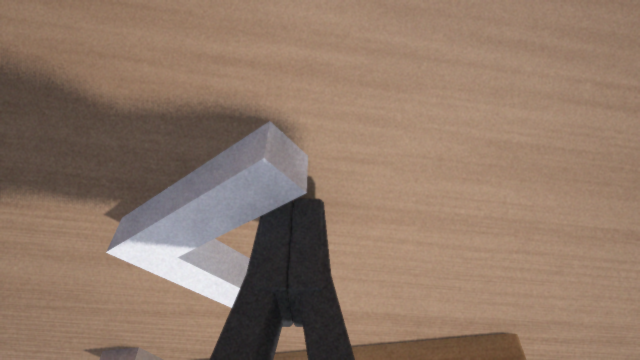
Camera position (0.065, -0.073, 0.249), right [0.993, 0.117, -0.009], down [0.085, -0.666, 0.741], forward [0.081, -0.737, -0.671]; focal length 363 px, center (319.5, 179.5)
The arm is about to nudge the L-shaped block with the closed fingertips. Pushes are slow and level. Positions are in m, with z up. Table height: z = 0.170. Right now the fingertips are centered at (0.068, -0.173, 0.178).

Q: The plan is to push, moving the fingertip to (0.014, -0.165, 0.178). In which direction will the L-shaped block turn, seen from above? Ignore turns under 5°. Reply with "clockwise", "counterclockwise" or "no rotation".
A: counterclockwise
